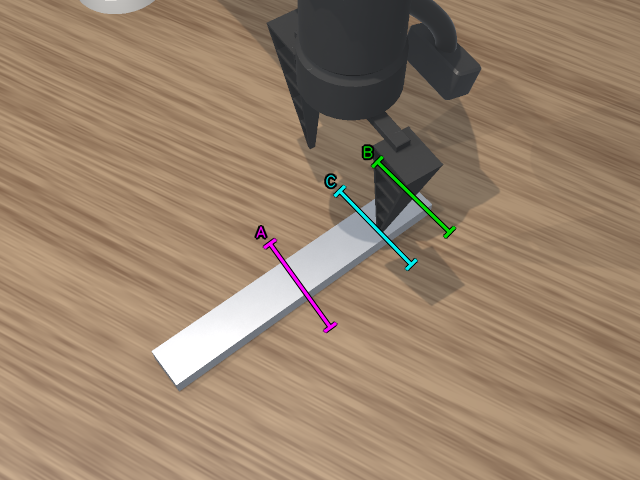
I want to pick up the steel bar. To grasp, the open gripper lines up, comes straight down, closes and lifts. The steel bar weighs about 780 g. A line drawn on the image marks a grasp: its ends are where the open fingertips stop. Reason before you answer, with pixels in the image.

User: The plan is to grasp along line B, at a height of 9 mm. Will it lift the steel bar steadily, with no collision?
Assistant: Open fingertips: (377, 161) and (449, 232)
Way in: clear.
The fingers overlap it by 4 mm from their tips.
Width at the pads: 31 mm
Once gripped, the pads press on it head-on.
Weight: about 780 g
Center of mass: (299, 277), 116 mm horizontally from the middle of where it's gripped
That's more twist than the pads can resist.
Answer: No.
